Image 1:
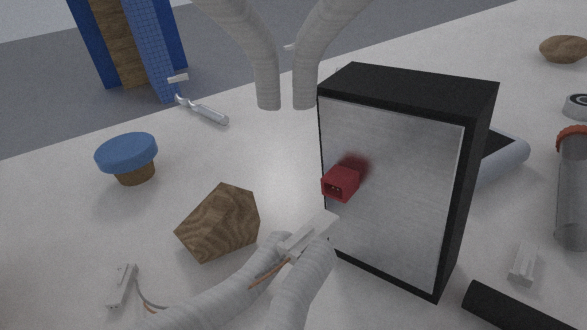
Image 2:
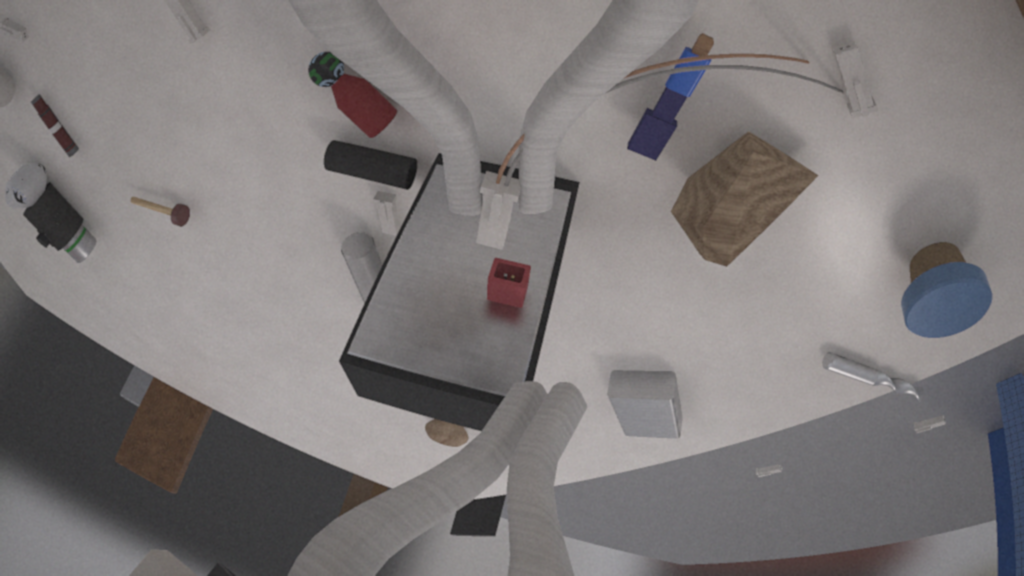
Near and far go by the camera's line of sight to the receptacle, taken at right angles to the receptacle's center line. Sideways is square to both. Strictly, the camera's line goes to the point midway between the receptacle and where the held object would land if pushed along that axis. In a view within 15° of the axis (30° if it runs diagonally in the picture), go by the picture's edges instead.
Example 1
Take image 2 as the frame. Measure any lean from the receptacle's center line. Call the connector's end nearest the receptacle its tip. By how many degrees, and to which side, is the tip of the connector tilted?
5° to the left

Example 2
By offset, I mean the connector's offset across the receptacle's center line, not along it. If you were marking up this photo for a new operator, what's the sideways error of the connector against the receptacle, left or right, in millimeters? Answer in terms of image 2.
Left, 5.4 mm

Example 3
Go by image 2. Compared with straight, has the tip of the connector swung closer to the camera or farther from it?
farther

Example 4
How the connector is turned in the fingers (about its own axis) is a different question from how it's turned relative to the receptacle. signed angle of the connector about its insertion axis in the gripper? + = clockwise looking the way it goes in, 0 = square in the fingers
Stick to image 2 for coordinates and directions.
+15°

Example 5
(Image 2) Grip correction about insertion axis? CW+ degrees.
-15°

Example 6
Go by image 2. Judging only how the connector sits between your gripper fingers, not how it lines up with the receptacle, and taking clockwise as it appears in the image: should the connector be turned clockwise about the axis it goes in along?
No

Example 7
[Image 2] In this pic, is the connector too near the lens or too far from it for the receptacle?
Too far

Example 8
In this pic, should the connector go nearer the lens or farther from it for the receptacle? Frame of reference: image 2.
Nearer

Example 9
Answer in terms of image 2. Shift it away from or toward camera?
Toward
